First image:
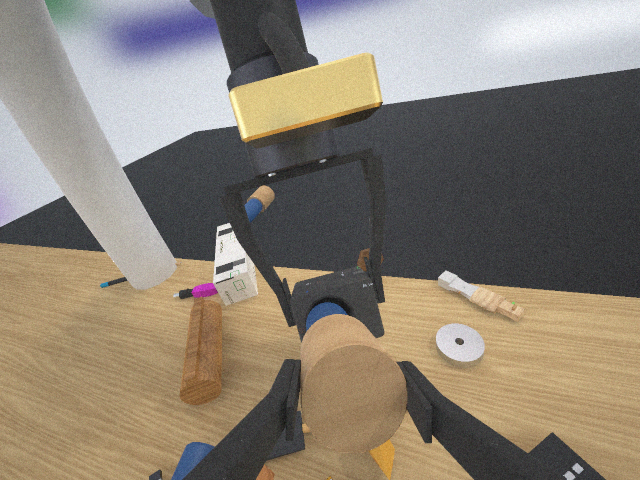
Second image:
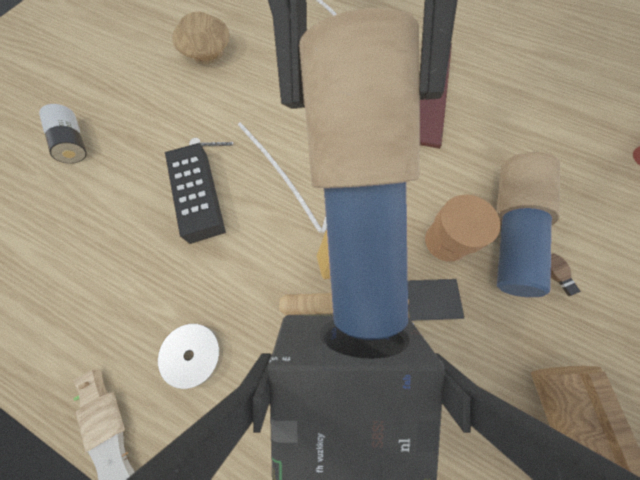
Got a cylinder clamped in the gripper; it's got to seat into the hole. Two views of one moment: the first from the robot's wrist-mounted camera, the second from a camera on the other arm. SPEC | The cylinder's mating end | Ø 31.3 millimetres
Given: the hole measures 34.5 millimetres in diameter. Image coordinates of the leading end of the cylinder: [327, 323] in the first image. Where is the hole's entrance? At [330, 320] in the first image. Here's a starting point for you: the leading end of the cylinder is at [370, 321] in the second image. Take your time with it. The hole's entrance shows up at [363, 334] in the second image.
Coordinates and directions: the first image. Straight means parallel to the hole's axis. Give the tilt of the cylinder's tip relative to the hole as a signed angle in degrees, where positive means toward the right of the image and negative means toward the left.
-3.9°
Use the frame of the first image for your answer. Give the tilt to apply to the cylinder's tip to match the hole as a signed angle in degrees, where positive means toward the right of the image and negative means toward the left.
+3.9°
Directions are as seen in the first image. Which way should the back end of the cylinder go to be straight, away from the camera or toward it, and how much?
Away from the camera, 5.4 degrees.
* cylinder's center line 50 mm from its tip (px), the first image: [335, 345]
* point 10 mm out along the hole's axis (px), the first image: [331, 325]
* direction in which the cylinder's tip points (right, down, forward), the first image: [-0.07, 0.03, 1.00]
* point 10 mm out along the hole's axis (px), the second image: [364, 312]
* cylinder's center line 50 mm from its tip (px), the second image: [365, 206]
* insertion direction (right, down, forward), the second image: [0.00, 0.99, 0.15]
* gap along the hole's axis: 6.2 mm
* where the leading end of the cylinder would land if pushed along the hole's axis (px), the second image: [369, 335]
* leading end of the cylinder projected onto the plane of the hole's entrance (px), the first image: [327, 320]
